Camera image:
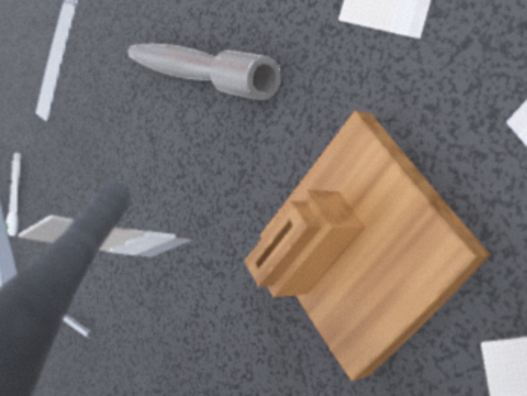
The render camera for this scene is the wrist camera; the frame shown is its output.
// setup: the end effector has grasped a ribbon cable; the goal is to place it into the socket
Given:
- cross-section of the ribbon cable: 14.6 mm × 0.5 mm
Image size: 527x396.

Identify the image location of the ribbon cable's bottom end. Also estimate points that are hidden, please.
(170,247)
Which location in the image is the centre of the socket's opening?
(272,244)
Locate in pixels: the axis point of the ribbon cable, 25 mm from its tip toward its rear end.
(53,230)
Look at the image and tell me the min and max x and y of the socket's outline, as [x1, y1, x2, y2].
[254, 219, 292, 268]
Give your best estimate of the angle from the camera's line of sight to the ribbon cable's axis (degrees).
55.4°
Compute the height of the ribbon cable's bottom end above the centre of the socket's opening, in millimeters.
28.9 mm
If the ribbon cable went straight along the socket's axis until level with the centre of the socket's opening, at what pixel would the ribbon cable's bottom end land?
(280,249)
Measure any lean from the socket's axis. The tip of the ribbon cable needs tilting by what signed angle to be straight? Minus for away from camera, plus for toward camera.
+2.0°
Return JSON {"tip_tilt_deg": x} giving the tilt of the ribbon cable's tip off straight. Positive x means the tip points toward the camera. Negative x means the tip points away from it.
{"tip_tilt_deg": -2.0}
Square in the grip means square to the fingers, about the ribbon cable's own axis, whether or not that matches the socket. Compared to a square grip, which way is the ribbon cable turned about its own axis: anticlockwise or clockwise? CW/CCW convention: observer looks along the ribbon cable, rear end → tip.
Clockwise
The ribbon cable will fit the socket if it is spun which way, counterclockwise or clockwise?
counterclockwise
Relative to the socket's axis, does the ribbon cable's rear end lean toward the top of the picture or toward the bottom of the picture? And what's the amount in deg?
Up, 3.4°
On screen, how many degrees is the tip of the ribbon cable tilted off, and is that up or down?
3.4°, down
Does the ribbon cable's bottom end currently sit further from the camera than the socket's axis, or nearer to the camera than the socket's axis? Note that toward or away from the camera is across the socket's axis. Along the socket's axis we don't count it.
Nearer
